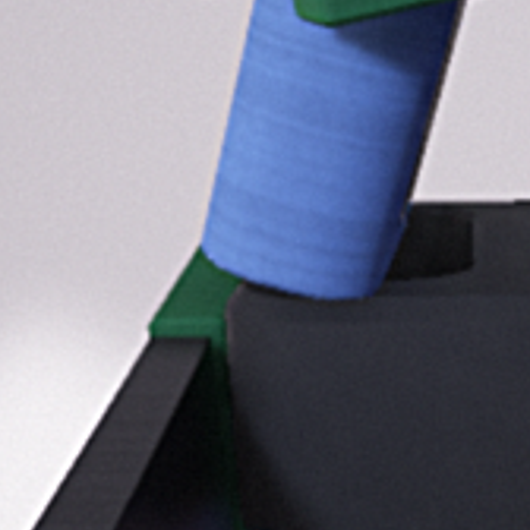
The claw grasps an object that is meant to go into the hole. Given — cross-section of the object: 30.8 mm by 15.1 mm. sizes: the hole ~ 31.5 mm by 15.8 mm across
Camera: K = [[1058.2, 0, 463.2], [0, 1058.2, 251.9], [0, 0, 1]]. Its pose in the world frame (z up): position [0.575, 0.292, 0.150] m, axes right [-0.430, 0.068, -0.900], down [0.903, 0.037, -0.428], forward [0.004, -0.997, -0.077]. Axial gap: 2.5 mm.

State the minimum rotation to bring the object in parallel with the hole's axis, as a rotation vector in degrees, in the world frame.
[5, 16, 2]
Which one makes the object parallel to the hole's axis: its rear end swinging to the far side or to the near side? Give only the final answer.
far side
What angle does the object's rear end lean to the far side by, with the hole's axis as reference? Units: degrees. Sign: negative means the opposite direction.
-5
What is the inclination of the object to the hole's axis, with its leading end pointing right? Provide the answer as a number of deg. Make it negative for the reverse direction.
-16
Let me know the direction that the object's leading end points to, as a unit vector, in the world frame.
[0.95, -0.26, -0.17]
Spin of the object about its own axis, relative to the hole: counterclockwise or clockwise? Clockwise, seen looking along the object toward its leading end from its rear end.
clockwise
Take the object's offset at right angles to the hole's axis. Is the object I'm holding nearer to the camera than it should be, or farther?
It's nearer than it should be.
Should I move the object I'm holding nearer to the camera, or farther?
I should move it farther.
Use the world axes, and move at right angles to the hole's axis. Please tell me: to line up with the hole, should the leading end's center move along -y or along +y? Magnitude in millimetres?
10 mm -y
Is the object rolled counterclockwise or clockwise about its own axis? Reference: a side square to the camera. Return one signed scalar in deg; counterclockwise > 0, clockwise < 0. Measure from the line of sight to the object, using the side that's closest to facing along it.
-7
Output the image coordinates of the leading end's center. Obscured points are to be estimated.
(312, 237)
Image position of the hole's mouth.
(395, 237)
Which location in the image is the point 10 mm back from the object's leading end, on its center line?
(338, 132)
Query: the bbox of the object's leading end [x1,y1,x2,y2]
[207, 189, 397, 299]
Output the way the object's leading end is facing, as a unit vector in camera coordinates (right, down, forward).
[-0.27, 0.92, 0.28]
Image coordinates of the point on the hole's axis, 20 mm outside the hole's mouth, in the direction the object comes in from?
(388, 35)
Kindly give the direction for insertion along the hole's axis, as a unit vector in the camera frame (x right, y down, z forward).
[0.02, 0.97, 0.24]
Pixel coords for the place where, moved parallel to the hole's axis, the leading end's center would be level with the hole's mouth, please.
(313, 264)
